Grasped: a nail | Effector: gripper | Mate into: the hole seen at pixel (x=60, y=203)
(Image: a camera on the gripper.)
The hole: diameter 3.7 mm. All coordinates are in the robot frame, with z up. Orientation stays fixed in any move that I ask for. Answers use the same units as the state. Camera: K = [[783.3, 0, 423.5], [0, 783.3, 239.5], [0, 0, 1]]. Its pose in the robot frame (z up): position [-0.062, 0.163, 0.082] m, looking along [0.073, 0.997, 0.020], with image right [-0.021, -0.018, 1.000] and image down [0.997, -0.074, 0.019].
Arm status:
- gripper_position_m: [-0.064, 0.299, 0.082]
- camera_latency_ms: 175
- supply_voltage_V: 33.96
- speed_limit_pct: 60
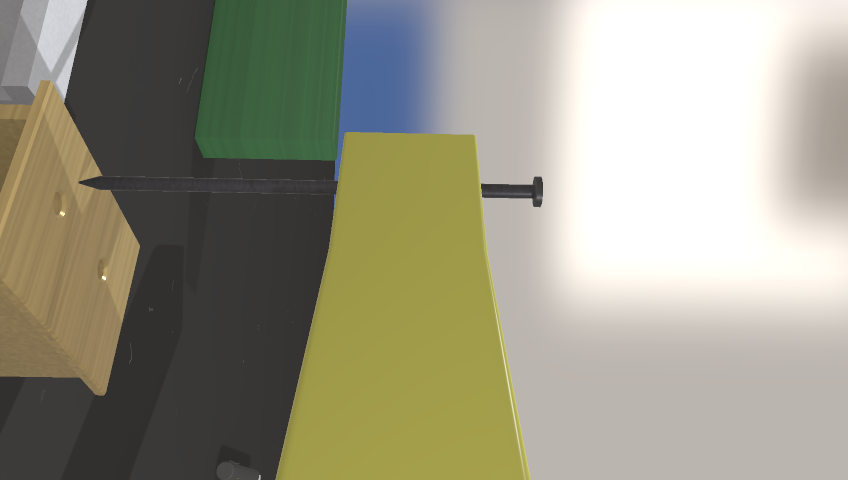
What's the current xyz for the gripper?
[-0.064, 0.299, 0.082]
